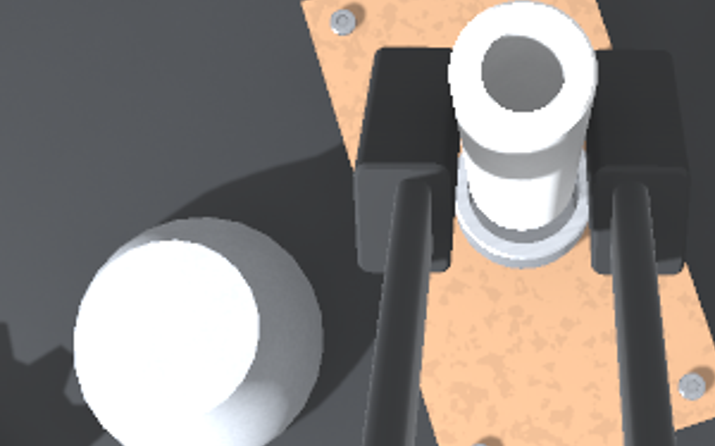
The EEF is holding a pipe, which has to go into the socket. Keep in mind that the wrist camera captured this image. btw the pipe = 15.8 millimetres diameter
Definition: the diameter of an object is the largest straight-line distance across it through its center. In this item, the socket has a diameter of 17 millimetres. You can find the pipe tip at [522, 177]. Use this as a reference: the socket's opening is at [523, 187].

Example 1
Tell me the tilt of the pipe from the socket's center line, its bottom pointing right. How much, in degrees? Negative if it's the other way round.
0.4
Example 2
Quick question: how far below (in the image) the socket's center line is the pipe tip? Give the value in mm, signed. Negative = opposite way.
-1
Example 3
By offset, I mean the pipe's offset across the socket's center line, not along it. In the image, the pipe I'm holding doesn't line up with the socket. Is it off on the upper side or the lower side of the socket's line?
upper
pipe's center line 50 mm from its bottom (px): [522, 111]
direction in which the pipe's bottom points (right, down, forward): [0.00, 0.19, 0.98]
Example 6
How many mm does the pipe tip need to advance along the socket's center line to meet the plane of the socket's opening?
Can't tell exactly from nearly end-on: roughly 0 to 10 mm. A look from the side would help.
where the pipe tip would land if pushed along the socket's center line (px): [521, 180]
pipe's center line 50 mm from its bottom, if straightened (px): [525, 110]
